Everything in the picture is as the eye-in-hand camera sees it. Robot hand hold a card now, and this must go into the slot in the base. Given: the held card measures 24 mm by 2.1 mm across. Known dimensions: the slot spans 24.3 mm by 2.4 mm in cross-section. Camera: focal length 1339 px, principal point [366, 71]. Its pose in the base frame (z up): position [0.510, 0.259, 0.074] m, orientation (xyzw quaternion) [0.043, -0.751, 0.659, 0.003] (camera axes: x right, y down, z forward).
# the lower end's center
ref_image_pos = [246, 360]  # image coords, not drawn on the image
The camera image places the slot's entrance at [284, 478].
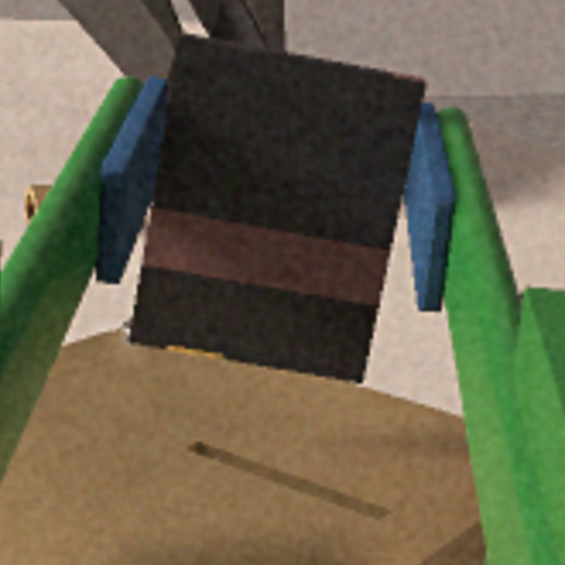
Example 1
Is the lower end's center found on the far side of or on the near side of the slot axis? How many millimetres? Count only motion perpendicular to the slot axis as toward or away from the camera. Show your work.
Lower end at [246, 360], slot at [284, 478]
Gap along the axis ≈ 10.9 mm
Pushed straight in, it lands at [241, 462]
Its miss has a component of 15.2 px to the far side
Scale that way ≈ 4.24 px/mm
Offset = 15.2 / 4.24 = 3.6 mm
Answer: far side, 3.6 mm

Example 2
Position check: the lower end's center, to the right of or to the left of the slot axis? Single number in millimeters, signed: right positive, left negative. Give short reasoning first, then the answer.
Lower end at [246, 360], slot at [284, 478]
Gap along the axis ≈ 10.9 mm
Pushed straight in, it lands at [241, 462]
Its miss has a component of 43.4 px left
Scale that way ≈ 9.89 px/mm
Offset = 43.4 / 9.89 = 4.4 mm
Answer: -4.4

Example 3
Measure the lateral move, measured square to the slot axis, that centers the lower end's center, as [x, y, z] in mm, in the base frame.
[-4.8, 3.1, 0.0]

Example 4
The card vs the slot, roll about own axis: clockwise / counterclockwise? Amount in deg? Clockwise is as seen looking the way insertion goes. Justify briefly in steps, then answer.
Across its lower end, its midline runs from [129, 339] to [362, 380]
Matched to the slot, that would run from [160, 315] to [341, 408]
So it's rolled about 35° counterclockwise
Answer: counterclockwise, 35°

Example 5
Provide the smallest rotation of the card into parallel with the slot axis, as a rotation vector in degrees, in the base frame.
[4, 8, 0]

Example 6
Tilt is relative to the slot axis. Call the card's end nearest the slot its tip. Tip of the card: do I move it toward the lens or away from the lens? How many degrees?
Toward the lens, 5°

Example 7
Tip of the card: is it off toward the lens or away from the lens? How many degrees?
Away from the lens, 5°

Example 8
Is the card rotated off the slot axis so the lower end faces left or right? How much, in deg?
left, 7°

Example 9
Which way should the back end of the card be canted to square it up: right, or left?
It should be canted left.

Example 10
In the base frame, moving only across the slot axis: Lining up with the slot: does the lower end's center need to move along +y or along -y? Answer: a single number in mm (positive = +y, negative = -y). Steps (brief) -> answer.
Move right ≈ 4.4 mm, along [-0.99, -0.11, 0.00]
Move to the far side ≈ -3.6 mm, along [0.11, -0.99, 0.00]
y: 4.4 × -0.11 + -3.6 × -0.99 = 3.1 mm
Answer: 3.1

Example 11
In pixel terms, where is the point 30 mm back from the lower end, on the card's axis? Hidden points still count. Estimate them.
[300, 77]

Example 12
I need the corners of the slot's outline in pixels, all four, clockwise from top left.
[184, 448], [199, 441], [392, 511], [378, 520]

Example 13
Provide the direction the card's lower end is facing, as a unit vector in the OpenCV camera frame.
[-0.19, 0.96, 0.21]

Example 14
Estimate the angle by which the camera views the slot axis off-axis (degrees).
65°

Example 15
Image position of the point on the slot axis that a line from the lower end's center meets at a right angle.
[289, 374]
